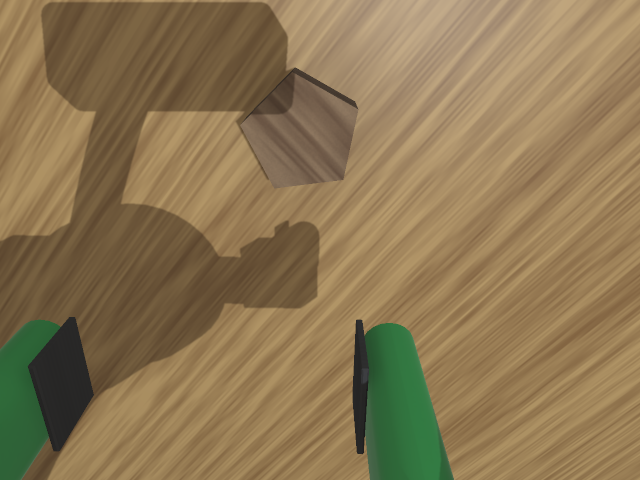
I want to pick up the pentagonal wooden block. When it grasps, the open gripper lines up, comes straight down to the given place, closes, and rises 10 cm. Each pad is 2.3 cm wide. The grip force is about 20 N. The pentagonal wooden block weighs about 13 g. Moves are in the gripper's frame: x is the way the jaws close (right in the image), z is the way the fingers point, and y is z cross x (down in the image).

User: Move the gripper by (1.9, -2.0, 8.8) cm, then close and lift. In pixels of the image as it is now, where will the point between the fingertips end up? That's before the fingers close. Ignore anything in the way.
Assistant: (306, 173)

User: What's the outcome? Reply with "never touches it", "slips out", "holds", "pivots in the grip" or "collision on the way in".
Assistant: holds

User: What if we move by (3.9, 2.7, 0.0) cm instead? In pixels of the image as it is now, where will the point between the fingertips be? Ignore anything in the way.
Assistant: (373, 440)

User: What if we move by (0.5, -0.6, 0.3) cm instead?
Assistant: (242, 328)

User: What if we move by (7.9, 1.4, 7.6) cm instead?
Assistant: (458, 266)

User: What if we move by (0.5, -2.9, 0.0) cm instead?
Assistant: (231, 251)

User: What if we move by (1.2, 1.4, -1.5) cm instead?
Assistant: (264, 452)

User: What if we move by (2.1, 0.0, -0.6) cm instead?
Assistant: (307, 376)

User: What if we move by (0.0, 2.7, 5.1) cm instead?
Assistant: (252, 329)
